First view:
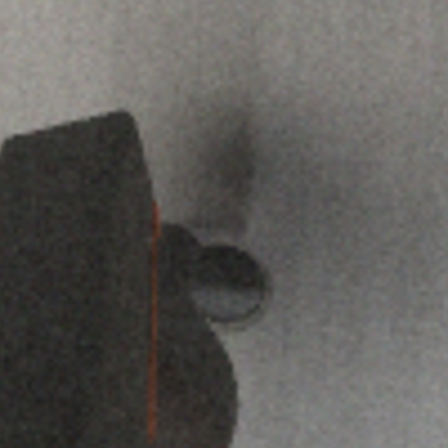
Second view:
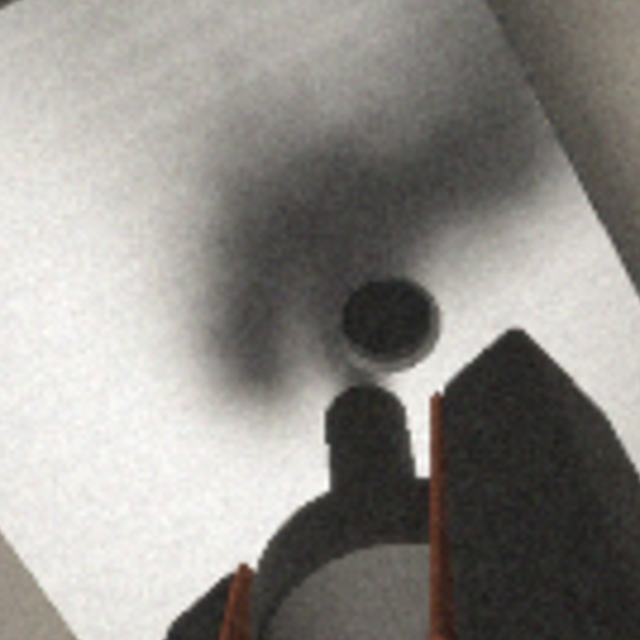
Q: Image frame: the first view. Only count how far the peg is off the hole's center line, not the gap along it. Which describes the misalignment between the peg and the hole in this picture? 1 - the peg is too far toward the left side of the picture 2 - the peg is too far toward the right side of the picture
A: 1

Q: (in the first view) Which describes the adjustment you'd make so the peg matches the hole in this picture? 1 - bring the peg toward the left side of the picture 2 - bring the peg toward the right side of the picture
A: 2

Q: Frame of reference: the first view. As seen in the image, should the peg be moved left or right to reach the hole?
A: Right

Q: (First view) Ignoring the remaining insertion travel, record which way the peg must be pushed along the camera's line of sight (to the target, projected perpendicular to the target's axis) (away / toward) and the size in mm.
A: Away, 3 mm

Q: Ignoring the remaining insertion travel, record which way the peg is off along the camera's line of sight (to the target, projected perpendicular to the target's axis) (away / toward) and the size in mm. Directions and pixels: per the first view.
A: Toward, 3 mm

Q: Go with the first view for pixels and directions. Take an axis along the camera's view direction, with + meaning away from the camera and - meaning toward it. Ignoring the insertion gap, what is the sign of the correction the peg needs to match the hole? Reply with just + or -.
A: +
